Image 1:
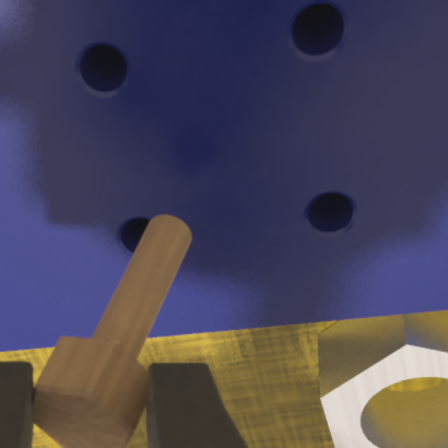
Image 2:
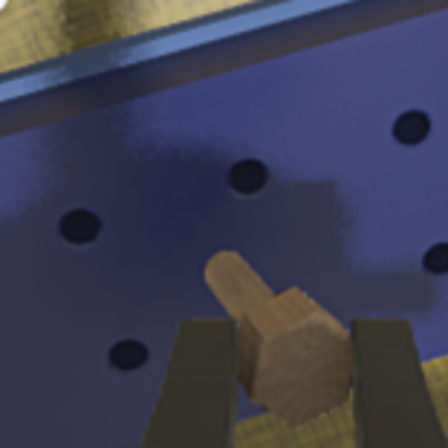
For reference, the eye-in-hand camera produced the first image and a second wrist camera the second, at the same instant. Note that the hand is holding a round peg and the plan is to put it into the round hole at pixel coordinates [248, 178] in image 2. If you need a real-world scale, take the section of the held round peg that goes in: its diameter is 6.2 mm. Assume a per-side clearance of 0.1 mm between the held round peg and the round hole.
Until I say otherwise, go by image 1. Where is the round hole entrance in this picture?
[140, 238]

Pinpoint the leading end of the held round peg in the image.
[169, 232]

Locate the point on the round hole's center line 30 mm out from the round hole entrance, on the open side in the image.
[113, 362]

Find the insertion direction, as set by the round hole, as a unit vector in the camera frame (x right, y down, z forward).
[0.16, -0.67, 0.72]

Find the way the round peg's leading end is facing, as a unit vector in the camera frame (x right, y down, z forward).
[0.37, -0.77, 0.52]

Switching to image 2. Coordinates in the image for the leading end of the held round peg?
[225, 271]

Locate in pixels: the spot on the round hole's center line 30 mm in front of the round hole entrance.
[272, 289]

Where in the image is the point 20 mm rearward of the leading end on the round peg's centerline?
[268, 325]

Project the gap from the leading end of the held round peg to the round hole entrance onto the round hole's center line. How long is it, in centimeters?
1.21 cm

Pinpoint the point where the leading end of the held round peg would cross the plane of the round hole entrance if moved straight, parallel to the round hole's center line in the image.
[219, 228]

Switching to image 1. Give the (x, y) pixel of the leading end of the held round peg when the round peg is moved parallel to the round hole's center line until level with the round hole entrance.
[177, 189]

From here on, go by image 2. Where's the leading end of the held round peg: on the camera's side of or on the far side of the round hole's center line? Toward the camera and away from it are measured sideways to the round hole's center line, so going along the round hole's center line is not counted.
far side

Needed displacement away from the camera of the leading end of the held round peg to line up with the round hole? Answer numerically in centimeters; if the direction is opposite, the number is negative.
-0.80

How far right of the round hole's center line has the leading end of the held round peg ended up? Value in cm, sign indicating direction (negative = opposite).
-0.60

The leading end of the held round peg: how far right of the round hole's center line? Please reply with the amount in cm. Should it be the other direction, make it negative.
-0.60

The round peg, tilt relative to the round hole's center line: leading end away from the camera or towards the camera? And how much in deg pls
11 degrees away

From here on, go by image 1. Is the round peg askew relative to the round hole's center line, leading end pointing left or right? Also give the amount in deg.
11 degrees right

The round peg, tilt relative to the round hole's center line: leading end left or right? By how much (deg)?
11 degrees right
